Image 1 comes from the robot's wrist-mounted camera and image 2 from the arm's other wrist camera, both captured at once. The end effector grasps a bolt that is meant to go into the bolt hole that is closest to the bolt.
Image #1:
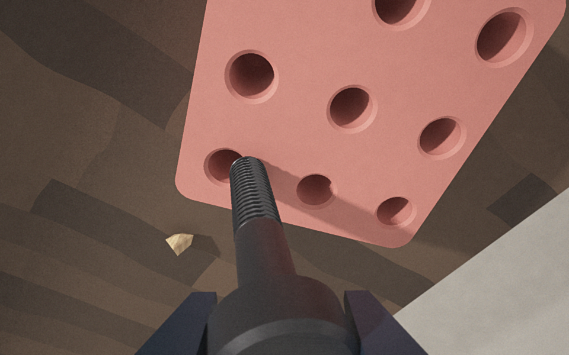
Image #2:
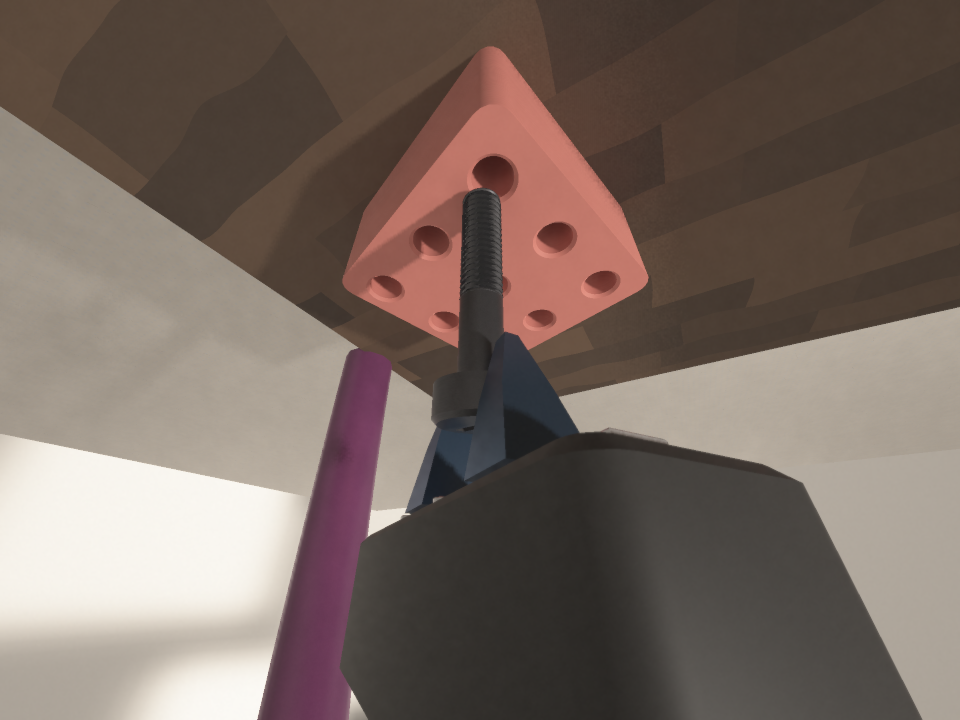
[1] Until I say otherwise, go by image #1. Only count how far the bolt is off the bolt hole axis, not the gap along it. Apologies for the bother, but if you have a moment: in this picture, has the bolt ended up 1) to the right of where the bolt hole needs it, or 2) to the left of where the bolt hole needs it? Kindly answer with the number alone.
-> 1

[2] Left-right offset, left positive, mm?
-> -11 mm

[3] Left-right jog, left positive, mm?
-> 11 mm

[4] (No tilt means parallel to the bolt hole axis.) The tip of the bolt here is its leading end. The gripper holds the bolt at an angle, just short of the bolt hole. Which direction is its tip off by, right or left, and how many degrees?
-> Left, 8 degrees

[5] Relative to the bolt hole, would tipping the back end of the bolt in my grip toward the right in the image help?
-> No

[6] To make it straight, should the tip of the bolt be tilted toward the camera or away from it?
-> The tip should be tilted 6° toward the camera.

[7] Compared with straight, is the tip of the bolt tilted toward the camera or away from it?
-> The tip is tilted 6° away from the camera.

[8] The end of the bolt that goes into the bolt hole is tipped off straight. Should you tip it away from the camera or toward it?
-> toward
